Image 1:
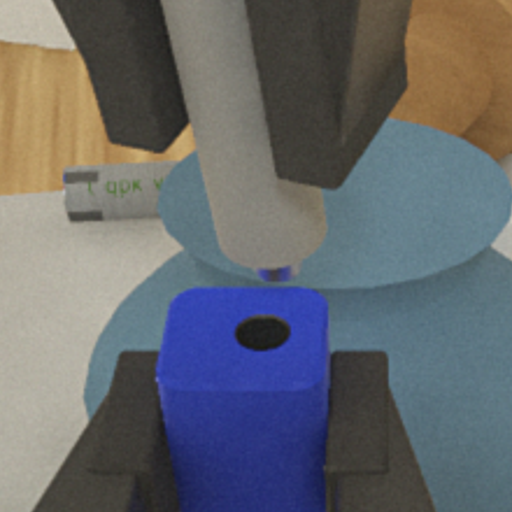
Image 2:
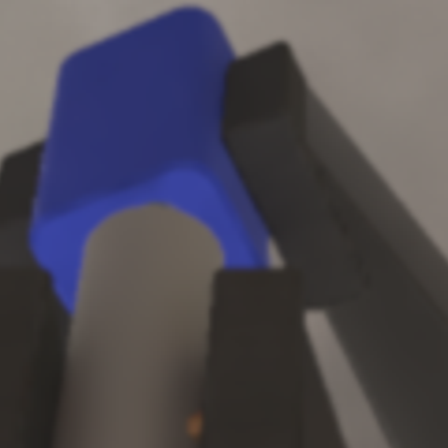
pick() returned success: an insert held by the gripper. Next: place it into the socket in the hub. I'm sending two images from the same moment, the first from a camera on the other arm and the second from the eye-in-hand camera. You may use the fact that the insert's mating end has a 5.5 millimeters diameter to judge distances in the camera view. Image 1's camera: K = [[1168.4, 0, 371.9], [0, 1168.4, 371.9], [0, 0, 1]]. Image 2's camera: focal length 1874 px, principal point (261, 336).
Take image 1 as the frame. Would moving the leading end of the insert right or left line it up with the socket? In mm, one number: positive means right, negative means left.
-2.4
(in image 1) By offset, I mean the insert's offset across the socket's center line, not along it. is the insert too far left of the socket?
no
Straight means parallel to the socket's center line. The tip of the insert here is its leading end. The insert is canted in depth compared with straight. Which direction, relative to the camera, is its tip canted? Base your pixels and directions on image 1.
Away from the camera
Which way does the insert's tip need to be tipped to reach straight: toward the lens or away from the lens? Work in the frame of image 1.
Toward the lens, by 4°.
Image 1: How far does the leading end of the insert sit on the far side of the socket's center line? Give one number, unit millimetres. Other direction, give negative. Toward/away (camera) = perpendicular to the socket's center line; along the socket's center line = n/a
5.6
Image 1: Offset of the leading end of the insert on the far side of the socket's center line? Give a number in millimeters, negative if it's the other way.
5.6
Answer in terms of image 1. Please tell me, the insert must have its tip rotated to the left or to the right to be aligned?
To the left.
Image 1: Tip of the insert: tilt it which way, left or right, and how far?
5° to the left
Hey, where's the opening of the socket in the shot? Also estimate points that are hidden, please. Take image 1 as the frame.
(262, 332)
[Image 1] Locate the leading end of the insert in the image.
(279, 267)
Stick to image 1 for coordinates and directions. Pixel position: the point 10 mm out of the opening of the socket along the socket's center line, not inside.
(256, 261)
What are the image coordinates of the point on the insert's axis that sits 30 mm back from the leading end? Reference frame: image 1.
(234, 31)
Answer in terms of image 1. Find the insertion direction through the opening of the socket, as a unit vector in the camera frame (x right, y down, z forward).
[0.00, 0.73, 0.69]
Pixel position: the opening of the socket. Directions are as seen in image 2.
(170, 257)
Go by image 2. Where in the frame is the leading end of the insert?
(158, 225)
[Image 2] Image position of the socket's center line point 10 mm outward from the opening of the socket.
(167, 318)
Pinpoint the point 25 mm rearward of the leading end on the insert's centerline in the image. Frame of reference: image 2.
(135, 422)
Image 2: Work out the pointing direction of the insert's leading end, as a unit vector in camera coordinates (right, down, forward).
[0.03, -0.64, 0.76]
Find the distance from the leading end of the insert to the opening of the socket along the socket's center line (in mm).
4.6 mm
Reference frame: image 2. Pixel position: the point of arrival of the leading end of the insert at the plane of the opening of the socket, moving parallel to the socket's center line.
(159, 198)
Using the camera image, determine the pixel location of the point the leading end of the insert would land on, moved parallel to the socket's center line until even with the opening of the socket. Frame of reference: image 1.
(281, 298)
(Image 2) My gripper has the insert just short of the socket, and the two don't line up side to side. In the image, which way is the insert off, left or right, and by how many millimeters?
Left, 1.2 mm
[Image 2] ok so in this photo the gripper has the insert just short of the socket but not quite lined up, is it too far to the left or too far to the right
too far to the left
